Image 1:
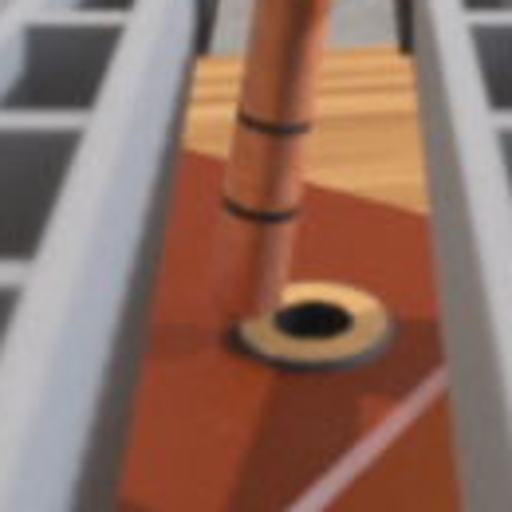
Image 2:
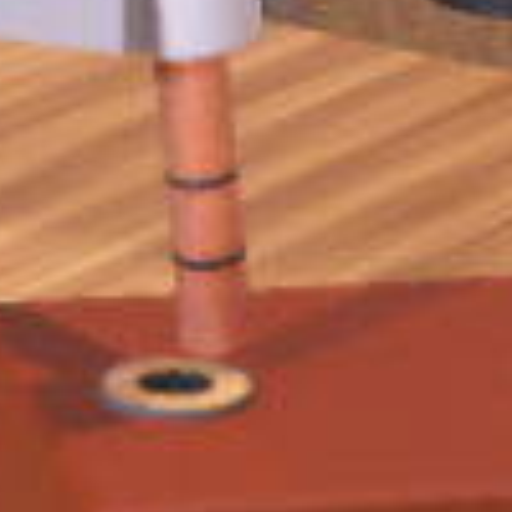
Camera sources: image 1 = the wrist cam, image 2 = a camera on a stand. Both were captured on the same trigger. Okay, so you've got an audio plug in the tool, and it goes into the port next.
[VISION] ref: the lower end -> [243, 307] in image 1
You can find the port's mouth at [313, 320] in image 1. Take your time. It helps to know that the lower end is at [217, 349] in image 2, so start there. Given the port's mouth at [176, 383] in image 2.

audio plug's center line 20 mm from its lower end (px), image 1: [280, 79]
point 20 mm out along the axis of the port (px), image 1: [312, 91]
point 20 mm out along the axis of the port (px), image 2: [182, 161]
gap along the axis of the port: 1.6 mm
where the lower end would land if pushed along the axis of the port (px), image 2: [217, 366]
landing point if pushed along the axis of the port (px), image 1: [243, 324]
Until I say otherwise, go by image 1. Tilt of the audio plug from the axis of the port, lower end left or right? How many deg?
left, 9°
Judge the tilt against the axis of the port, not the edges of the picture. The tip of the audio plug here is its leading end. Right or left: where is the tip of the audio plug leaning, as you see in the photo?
left
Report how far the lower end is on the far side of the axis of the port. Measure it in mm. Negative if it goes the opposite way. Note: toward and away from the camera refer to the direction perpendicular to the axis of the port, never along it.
-0.5
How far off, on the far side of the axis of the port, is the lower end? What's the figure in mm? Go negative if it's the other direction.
-0.5
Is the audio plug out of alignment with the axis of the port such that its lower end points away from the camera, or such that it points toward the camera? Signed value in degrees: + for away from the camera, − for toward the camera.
1
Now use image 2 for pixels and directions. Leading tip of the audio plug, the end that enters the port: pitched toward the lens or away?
Away
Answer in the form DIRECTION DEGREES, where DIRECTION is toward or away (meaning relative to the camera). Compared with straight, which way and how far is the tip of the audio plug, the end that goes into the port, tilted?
away 6
